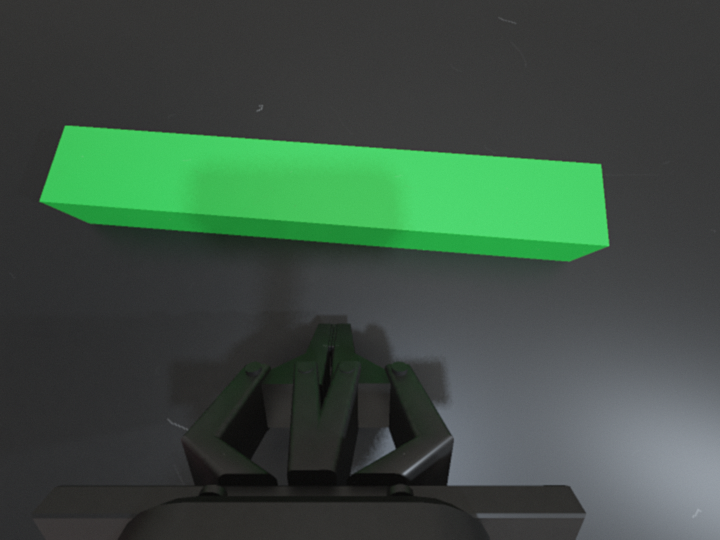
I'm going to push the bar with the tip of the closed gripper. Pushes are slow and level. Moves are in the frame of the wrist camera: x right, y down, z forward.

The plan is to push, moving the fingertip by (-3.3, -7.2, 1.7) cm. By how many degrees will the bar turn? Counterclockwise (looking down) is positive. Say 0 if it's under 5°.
-17

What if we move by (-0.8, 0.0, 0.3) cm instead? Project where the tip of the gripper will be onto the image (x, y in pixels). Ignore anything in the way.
(316, 340)

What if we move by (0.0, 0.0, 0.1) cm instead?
(335, 341)
